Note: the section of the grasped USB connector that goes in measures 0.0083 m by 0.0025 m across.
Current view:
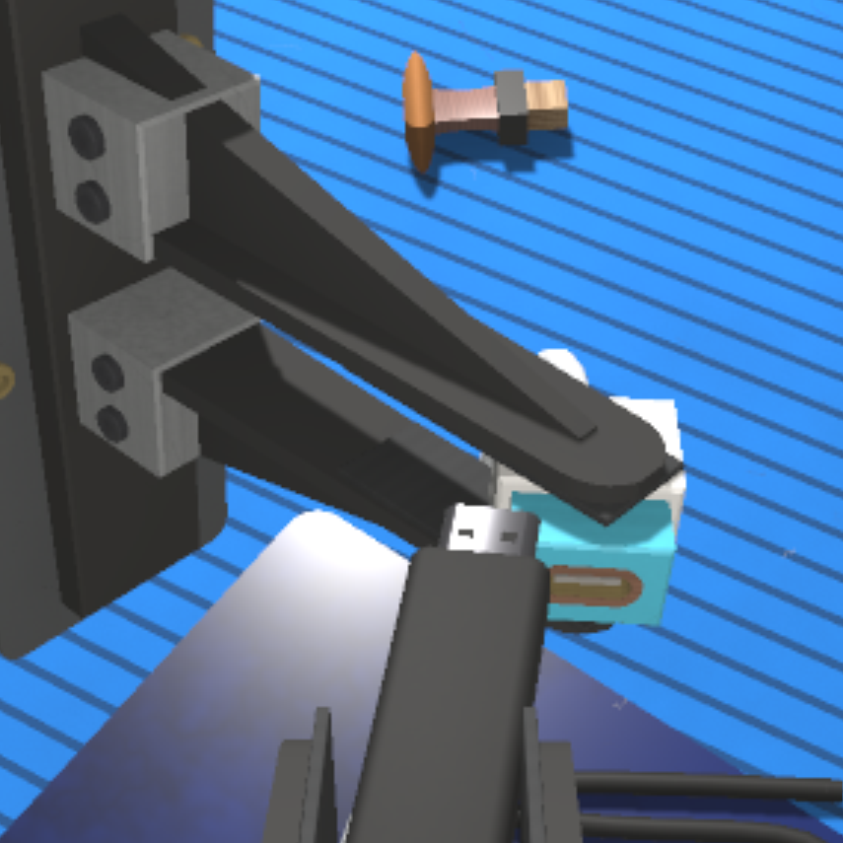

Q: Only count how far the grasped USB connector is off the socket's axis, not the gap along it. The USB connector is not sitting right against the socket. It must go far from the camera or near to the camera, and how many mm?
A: Far from the camera, by 18.3 mm.
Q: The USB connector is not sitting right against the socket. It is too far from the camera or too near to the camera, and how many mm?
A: Too near to the camera, by 18.3 mm.
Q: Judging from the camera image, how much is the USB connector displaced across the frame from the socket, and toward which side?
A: 8.6 mm toward the left
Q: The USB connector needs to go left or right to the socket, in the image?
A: Right
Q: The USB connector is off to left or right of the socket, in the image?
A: Left
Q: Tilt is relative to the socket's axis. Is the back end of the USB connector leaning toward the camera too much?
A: No
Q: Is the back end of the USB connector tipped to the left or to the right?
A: left
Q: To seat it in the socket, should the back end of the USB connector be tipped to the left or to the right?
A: right
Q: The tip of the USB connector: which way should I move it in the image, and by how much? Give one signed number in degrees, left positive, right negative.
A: 8°
